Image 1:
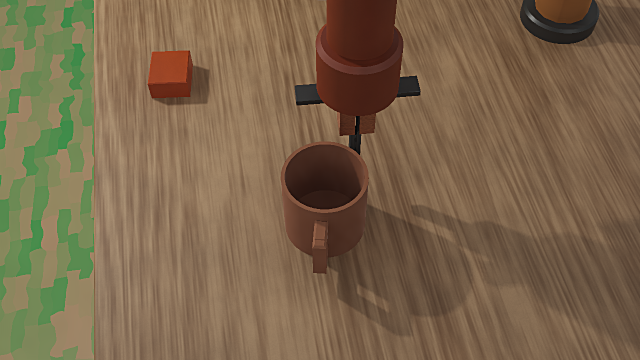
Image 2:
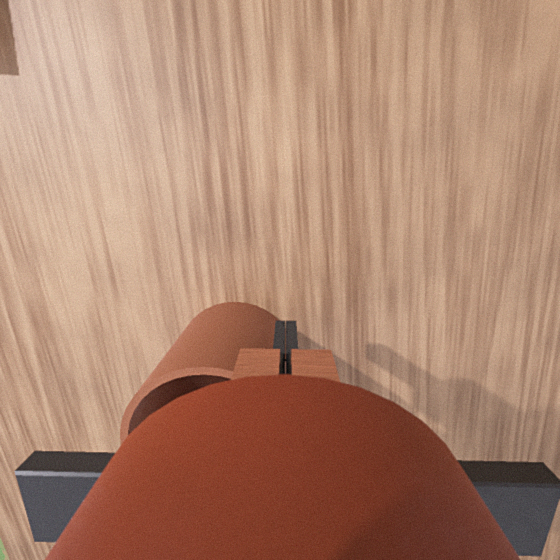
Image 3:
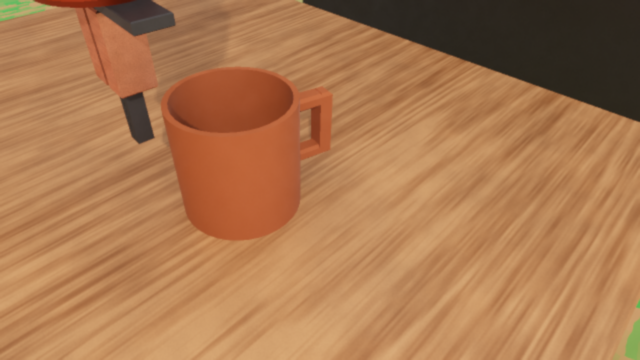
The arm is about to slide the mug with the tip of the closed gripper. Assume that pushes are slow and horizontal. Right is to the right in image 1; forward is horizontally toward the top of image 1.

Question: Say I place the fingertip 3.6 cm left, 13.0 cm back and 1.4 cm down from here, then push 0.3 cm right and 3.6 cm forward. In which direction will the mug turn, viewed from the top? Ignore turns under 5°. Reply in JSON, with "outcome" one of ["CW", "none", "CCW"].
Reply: {"outcome": "none"}
